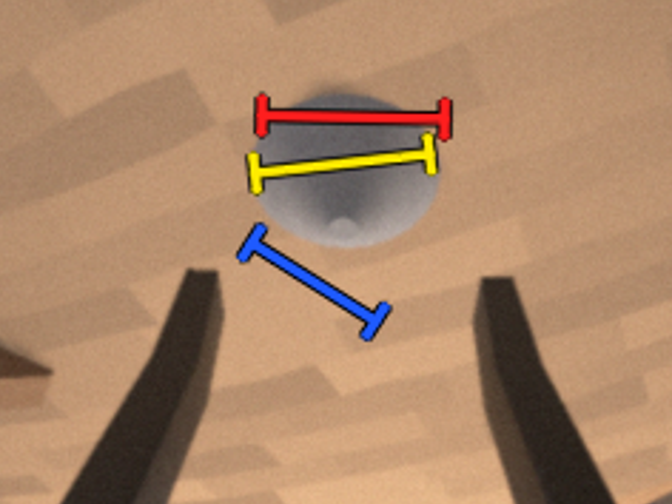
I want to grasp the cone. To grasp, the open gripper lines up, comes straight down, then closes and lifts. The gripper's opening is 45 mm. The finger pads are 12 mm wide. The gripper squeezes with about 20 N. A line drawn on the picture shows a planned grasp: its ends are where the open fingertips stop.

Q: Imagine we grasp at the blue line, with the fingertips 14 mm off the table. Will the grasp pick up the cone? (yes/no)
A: no
